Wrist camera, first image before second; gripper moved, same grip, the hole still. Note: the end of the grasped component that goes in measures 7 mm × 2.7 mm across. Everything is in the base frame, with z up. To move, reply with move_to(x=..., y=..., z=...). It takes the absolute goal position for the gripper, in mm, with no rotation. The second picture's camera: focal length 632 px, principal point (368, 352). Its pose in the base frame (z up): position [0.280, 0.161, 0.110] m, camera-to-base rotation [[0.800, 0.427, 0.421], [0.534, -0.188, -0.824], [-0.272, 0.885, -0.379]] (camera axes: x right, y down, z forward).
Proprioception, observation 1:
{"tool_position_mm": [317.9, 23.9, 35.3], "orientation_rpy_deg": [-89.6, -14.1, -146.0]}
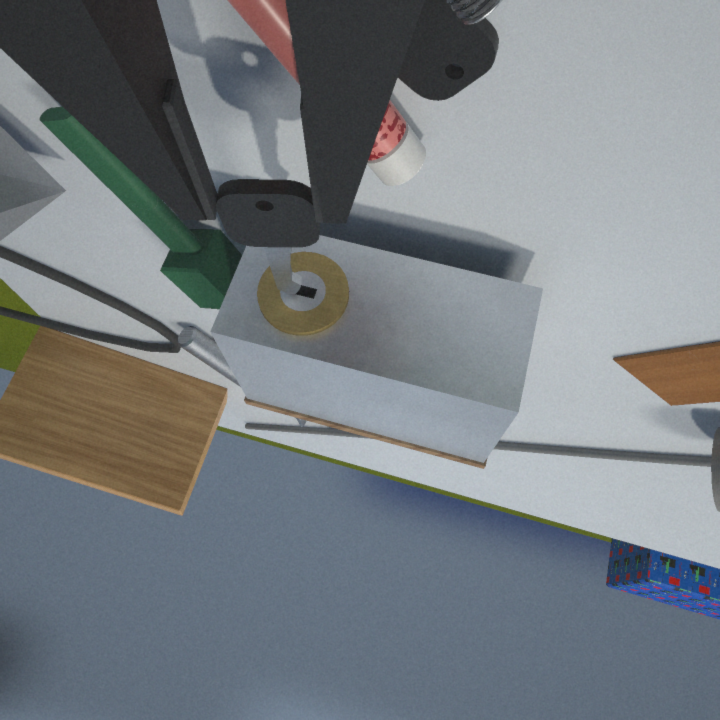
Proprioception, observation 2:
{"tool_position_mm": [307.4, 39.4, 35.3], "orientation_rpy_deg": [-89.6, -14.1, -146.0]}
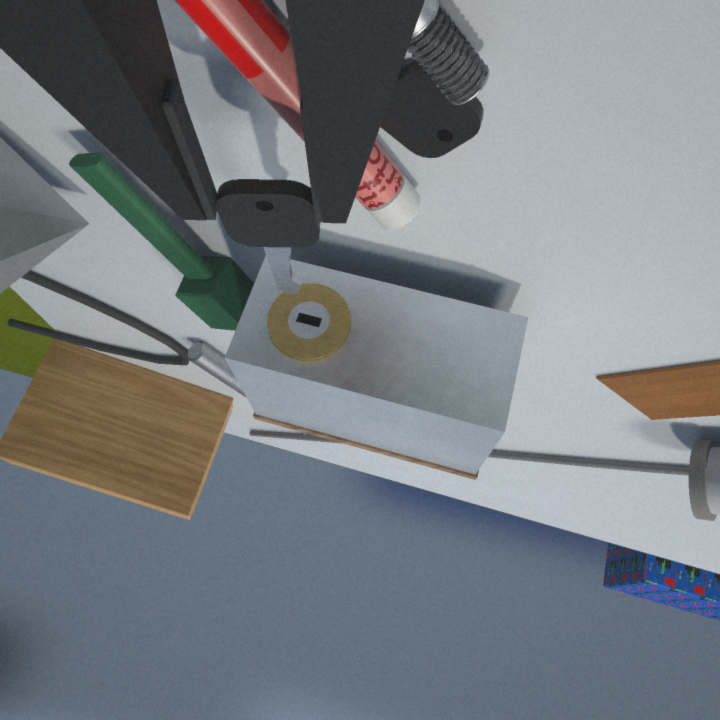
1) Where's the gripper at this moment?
[307.4, 39.4, 35.3]

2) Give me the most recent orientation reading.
[-89.6, -14.1, -146.0]

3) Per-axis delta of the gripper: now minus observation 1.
[-10.5, 15.5, 0.0]
